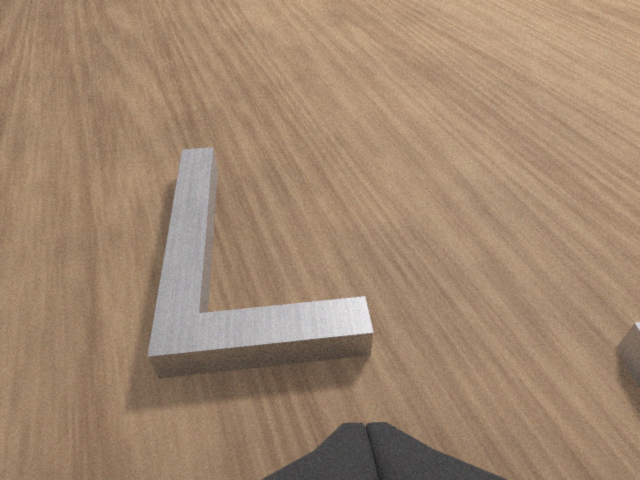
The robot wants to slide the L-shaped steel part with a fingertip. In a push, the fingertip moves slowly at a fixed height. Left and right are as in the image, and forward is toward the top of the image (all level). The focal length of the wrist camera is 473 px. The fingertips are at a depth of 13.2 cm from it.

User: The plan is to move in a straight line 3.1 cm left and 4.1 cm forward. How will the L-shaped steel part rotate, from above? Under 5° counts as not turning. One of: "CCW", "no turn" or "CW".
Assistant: no turn

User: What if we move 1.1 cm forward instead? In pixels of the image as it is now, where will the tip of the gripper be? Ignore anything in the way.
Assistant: [362, 407]
